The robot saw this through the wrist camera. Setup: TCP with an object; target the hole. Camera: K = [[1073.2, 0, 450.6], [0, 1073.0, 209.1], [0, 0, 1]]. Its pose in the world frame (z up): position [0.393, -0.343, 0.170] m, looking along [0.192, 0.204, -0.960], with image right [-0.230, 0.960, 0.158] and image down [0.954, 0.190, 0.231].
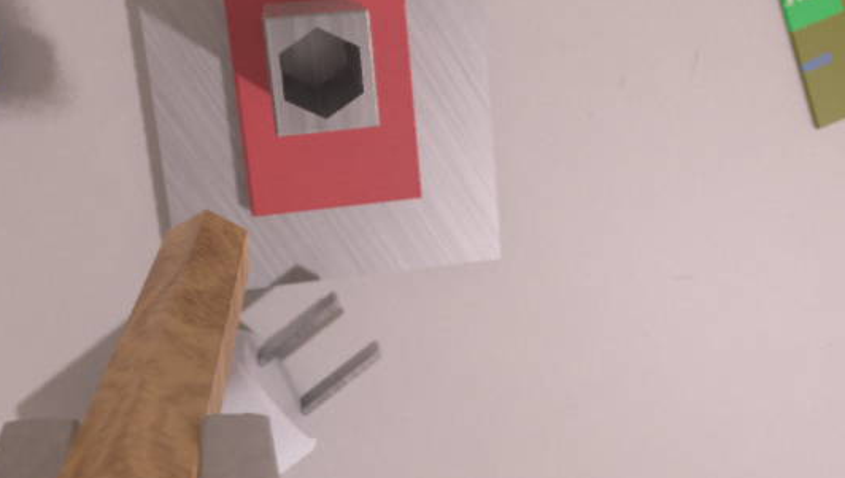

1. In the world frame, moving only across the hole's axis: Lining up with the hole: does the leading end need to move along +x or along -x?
-x
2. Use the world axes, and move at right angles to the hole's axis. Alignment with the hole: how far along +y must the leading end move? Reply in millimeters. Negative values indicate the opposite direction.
+10.5
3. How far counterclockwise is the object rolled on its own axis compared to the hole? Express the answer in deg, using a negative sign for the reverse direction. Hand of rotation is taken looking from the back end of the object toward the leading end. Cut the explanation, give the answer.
-5.6
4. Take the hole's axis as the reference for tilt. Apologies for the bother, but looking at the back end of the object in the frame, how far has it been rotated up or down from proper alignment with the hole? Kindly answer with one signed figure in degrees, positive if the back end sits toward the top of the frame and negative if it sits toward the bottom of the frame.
-4.1°
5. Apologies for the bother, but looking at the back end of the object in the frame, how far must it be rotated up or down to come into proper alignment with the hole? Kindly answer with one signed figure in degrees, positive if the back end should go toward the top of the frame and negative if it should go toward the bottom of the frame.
+4.1°
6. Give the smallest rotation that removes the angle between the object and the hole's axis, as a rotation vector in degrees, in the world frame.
[-2, -5, 0]
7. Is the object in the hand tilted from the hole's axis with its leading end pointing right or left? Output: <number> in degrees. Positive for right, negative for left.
+2.9
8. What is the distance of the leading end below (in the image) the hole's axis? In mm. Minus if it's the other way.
+24.5
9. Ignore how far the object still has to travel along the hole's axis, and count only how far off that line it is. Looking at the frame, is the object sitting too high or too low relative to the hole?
Too low
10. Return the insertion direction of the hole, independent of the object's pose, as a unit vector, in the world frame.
[0.00, 0.00, -1.00]
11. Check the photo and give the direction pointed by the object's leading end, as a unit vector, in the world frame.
[-0.08, 0.03, -1.00]
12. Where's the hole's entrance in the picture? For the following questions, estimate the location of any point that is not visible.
[321, 73]
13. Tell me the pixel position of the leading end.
[208, 251]
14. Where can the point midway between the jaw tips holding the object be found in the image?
[145, 432]
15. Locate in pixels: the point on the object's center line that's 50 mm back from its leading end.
[153, 425]
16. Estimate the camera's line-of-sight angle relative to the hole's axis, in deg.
6.7°
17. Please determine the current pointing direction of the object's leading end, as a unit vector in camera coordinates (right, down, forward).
[-0.11, -0.30, 0.95]
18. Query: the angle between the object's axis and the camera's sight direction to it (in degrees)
20.7°
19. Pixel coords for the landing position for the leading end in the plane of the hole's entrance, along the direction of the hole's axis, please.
[209, 246]
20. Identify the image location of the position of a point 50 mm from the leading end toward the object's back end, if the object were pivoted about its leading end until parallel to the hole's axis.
[178, 390]
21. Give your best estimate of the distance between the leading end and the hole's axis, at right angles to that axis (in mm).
29.7 mm
